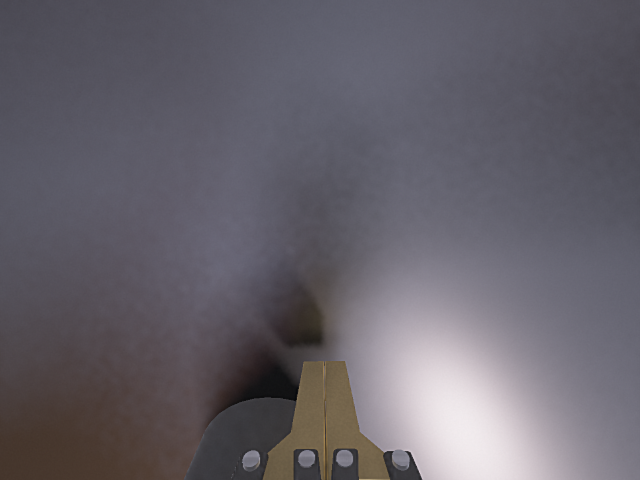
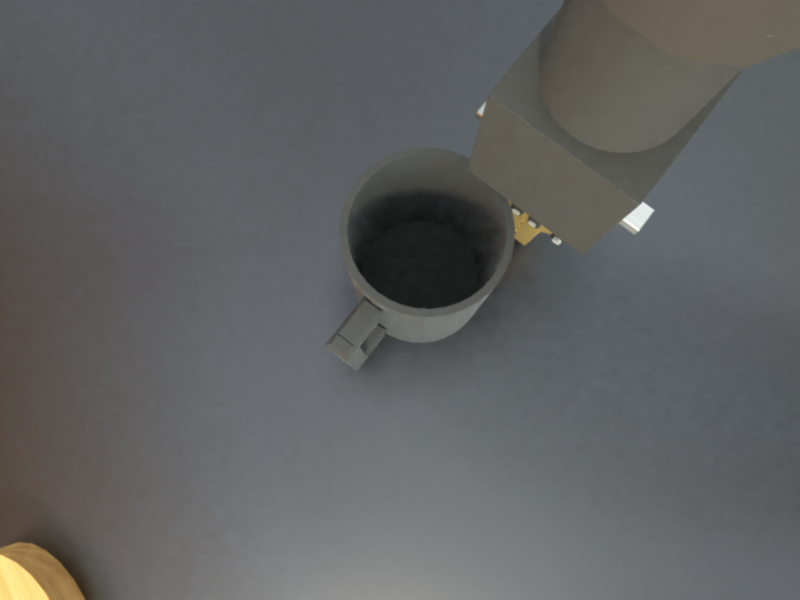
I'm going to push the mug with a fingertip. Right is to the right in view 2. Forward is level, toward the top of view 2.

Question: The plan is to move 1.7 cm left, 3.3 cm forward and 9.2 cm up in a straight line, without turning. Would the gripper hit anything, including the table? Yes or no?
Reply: No
